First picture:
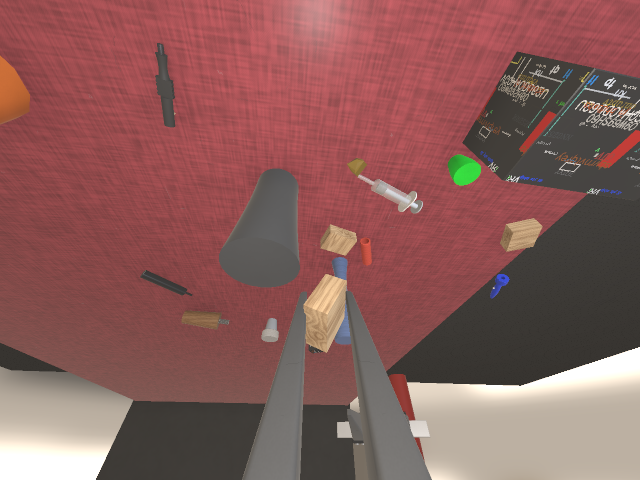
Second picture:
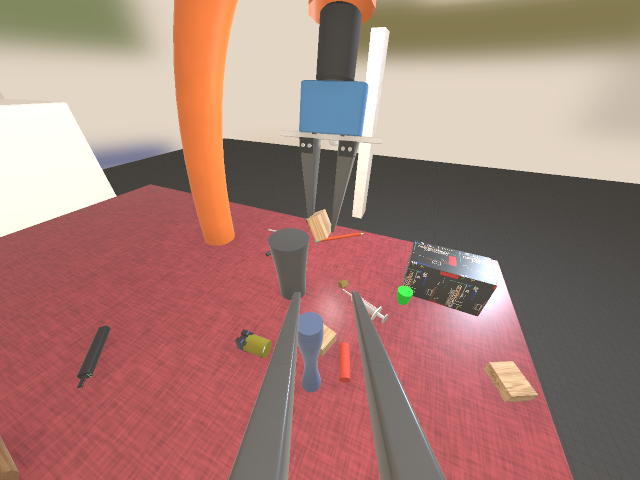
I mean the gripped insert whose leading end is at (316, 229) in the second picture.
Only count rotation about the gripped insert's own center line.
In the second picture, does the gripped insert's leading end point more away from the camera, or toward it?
toward
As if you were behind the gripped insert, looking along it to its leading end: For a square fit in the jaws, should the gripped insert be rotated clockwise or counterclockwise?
counterclockwise
